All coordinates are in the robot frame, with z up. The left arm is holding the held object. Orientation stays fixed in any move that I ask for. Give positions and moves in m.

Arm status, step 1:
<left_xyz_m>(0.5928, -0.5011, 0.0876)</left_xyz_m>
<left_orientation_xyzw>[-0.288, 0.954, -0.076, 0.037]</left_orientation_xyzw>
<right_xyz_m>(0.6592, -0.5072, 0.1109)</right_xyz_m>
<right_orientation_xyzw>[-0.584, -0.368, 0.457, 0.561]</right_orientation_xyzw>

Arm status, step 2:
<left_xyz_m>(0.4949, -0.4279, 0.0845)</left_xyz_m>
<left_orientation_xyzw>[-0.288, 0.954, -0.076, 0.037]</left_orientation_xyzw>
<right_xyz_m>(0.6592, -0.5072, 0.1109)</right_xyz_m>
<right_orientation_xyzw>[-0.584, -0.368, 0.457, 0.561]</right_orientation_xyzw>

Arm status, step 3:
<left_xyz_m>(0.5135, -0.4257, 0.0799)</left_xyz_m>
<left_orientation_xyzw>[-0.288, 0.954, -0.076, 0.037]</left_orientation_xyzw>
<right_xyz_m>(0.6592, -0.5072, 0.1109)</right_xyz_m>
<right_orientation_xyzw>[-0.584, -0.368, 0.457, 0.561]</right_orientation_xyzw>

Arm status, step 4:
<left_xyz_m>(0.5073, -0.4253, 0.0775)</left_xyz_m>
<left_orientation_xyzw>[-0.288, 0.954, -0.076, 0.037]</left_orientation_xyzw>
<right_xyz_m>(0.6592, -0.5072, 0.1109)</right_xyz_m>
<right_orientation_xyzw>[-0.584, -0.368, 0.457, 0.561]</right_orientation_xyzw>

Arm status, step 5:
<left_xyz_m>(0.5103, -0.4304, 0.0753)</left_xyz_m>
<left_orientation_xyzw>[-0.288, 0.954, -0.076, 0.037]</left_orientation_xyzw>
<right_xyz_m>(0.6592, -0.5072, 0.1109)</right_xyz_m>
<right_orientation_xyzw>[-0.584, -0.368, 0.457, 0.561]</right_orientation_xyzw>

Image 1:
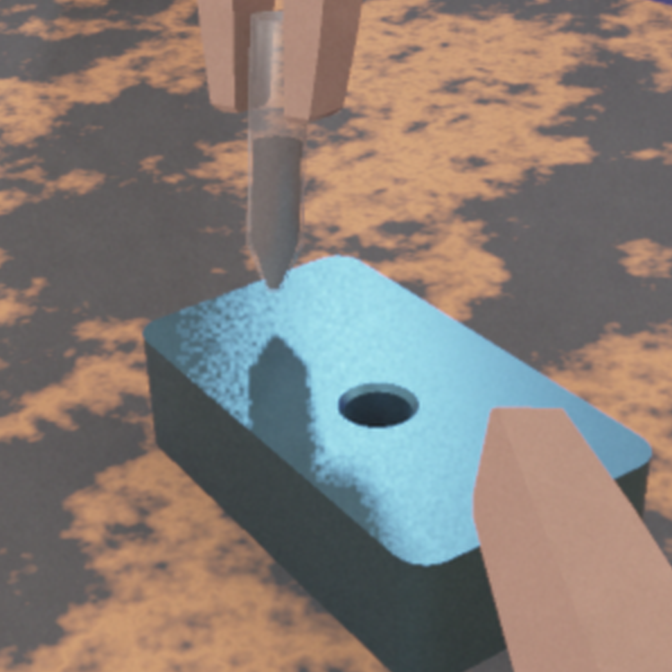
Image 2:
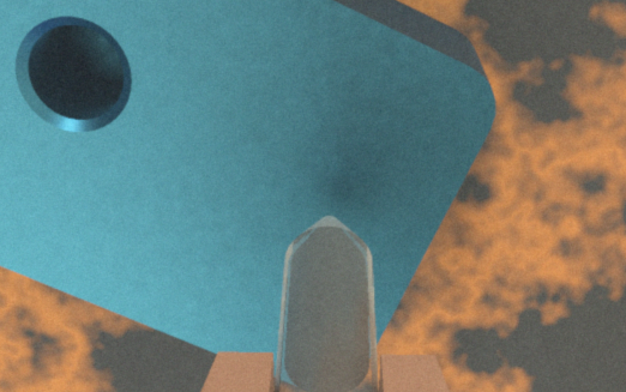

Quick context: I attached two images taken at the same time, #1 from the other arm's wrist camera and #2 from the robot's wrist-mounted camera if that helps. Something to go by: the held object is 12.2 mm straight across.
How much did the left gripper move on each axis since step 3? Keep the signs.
(-0.0032, -0.0047, -0.0046)
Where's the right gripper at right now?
(0.6592, -0.5072, 0.1109)
